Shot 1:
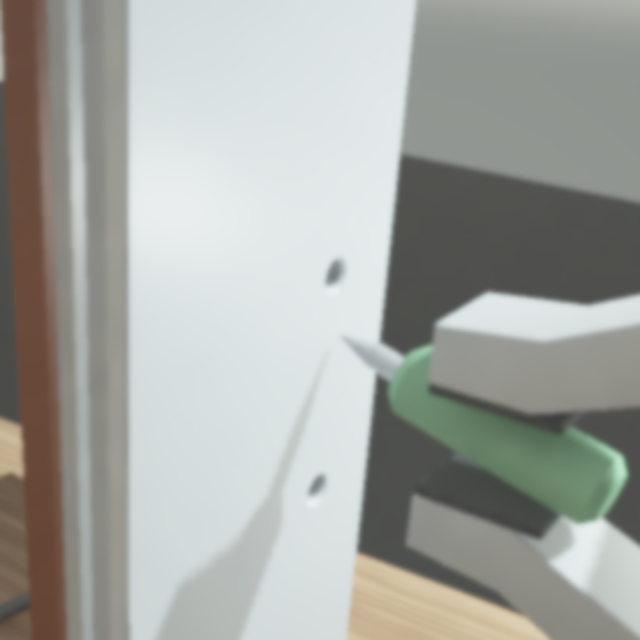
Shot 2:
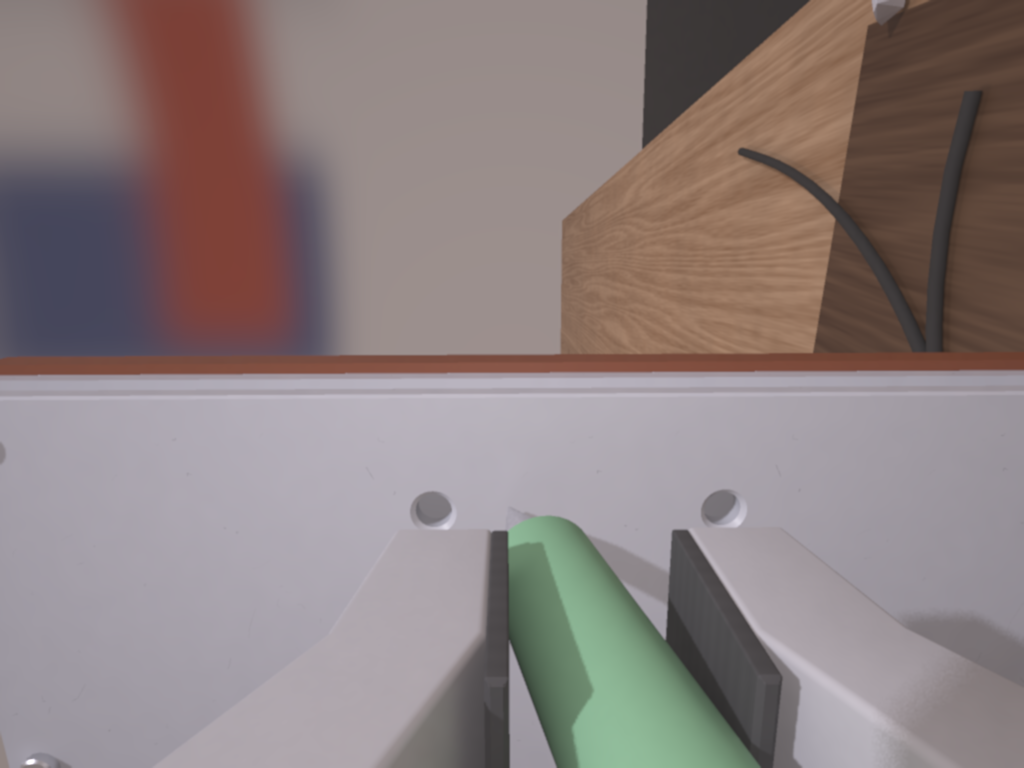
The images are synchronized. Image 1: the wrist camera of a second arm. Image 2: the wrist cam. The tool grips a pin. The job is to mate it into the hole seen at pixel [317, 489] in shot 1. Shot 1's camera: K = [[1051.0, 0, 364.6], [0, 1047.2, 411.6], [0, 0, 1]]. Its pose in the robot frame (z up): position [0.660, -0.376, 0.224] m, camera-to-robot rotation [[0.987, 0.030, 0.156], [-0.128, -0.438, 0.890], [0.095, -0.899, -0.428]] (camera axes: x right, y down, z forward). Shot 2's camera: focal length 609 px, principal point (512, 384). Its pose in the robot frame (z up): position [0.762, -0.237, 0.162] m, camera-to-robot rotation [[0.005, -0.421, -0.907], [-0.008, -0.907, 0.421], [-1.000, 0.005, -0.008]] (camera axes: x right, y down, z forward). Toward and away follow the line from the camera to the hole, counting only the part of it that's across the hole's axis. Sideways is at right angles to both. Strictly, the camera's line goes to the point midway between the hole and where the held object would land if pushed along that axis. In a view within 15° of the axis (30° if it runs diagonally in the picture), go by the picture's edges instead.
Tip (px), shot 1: (341, 335)
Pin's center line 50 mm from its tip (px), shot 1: (610, 497)
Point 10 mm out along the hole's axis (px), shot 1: (365, 509)
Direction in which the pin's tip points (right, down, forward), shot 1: [-0.80, -0.50, 0.33]
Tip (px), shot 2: (509, 508)
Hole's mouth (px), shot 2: (723, 510)
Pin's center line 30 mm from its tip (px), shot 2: (592, 659)
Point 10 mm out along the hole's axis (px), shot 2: (752, 548)
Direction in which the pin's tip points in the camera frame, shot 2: [-0.24, -0.24, 0.94]
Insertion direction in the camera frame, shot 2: [-0.01, -0.25, 0.97]
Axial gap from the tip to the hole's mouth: 1.3 mm
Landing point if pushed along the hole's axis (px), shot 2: (509, 504)
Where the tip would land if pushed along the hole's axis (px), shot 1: (334, 333)
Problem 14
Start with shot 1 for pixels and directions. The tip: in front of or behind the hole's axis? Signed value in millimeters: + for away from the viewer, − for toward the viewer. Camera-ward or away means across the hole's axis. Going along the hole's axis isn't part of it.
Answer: -13.3
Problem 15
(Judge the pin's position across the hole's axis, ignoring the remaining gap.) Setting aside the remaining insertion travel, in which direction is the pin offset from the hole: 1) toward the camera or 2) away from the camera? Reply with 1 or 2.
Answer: 1
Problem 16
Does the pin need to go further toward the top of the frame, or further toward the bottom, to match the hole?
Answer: Further toward the bottom
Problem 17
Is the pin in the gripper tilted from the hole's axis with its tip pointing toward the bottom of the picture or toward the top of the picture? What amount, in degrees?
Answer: Up, 12°
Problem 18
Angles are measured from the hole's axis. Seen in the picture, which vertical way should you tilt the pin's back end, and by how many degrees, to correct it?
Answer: Up, 12°
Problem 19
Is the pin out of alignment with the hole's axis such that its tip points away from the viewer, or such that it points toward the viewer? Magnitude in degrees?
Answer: Toward, 7°
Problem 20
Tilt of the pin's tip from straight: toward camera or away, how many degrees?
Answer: Toward, 7°
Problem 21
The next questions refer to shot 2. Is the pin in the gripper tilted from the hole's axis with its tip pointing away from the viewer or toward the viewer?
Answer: Toward
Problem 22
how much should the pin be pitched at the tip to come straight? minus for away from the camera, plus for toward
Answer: -5°
